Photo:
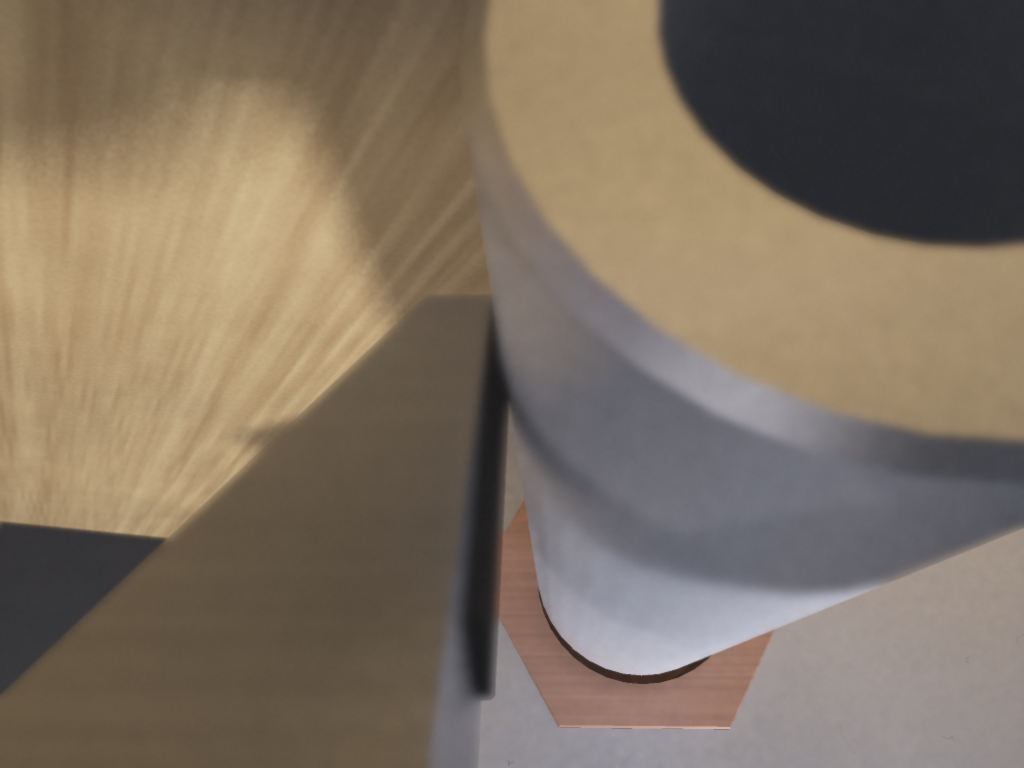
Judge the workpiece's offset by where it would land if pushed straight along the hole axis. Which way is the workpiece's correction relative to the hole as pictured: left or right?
Right

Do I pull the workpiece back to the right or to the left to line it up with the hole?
right

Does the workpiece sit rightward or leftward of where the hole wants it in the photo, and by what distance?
Leftward, 1 mm
